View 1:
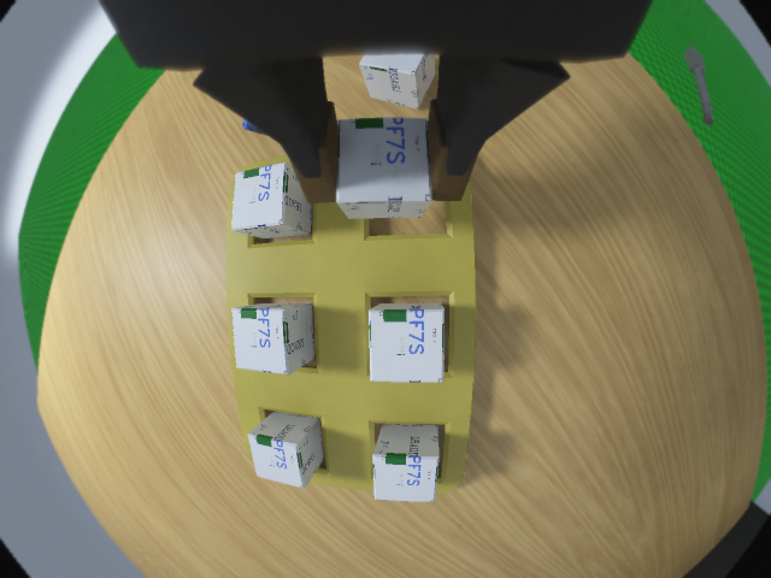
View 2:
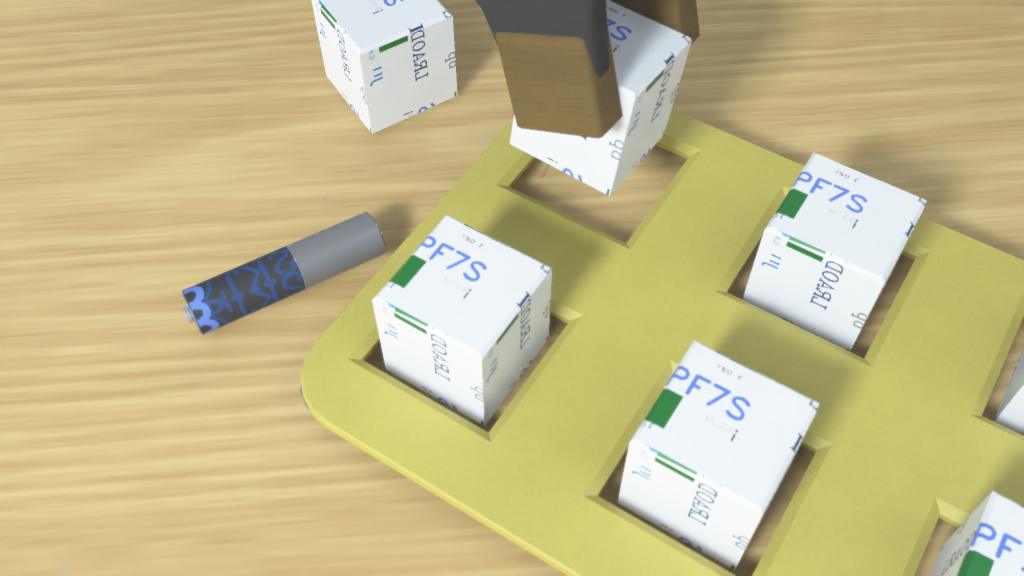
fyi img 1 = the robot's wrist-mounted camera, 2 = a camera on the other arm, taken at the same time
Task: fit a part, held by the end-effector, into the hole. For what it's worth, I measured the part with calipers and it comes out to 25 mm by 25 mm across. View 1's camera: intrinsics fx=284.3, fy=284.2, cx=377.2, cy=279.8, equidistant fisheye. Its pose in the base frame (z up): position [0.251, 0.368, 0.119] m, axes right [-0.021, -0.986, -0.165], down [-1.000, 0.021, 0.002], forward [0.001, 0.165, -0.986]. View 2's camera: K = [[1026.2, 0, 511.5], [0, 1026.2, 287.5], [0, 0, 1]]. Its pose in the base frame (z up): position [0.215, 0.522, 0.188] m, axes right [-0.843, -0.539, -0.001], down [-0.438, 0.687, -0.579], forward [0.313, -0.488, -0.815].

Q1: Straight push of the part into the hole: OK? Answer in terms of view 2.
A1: Not yet. Swing the part's back end 6° to the left and 6° toward the viewer, pivoting on its bottom. Shift the part 3.4 mm to the right and 6.1 mm away from the viewer. Then guide it straight in.

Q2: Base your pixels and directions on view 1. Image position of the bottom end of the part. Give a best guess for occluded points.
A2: [384, 184]

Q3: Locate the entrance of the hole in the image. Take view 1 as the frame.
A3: [406, 195]

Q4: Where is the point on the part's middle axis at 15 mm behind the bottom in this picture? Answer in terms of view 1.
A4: [383, 170]

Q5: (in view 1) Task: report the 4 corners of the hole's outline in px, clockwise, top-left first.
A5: [367, 163], [442, 159], [447, 232], [368, 235]

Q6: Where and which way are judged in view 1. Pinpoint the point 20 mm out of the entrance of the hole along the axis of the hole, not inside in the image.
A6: [402, 178]

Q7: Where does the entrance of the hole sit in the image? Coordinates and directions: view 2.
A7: [600, 167]

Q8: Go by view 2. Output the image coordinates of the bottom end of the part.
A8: [587, 142]

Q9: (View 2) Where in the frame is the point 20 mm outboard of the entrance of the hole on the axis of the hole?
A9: [606, 105]

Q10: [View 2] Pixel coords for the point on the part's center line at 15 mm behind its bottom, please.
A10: [599, 87]

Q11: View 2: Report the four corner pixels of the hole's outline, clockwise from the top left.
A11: [576, 101], [690, 152], [626, 239], [508, 182]

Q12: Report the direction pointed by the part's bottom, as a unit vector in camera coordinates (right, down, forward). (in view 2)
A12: [-0.11, 0.65, 0.76]

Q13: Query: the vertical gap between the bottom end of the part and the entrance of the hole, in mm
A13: 14.4

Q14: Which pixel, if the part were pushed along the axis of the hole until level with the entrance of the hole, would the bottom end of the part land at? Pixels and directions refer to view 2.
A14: [583, 185]

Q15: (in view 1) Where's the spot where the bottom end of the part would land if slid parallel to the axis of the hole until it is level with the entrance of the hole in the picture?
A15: [389, 195]

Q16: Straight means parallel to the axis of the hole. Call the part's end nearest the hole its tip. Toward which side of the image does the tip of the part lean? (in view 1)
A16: Left

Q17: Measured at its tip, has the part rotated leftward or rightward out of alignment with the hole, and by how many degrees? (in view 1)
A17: Leftward, 7°
